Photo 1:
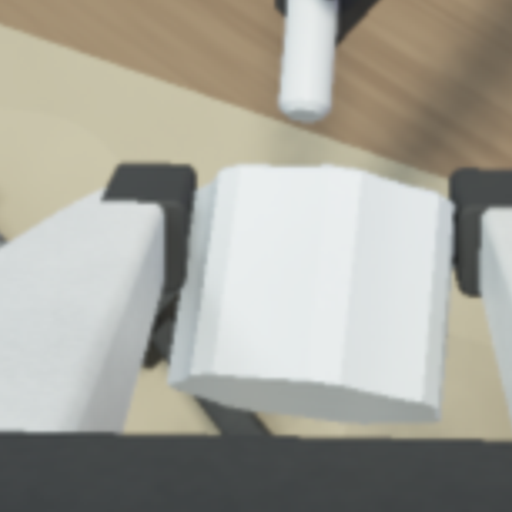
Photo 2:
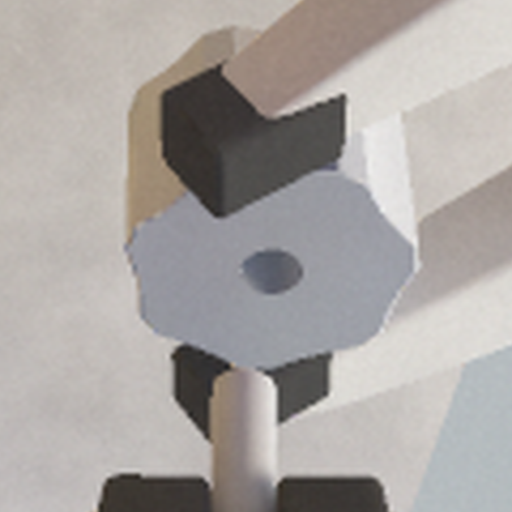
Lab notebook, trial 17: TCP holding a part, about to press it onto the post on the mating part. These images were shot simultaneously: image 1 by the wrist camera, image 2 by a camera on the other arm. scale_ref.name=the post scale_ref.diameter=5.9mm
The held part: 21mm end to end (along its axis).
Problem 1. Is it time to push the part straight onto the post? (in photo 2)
No. Tilt the part's back end 3° to the near side, pivoting on its leading end. Shift the part 2.8 mm left and 3.5 mm to the far side. Then guide it straight on.
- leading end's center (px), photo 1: (328, 203)
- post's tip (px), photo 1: (304, 115)
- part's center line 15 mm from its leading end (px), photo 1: (313, 341)
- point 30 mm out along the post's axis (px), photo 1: (283, 383)
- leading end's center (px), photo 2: (271, 272)
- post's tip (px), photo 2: (243, 381)
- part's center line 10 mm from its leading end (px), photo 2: (267, 202)
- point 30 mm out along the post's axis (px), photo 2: (244, 162)
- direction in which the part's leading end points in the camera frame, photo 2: [0.03, 0.69, -0.73]
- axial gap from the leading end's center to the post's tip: 10.9 mm
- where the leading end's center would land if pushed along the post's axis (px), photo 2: (272, 357)
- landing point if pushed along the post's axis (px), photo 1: (335, 109)
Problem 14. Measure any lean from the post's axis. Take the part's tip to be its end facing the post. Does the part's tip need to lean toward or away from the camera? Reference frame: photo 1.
It needs to lean away from the camera.
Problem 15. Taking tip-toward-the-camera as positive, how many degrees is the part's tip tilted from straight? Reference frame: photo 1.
2 degrees
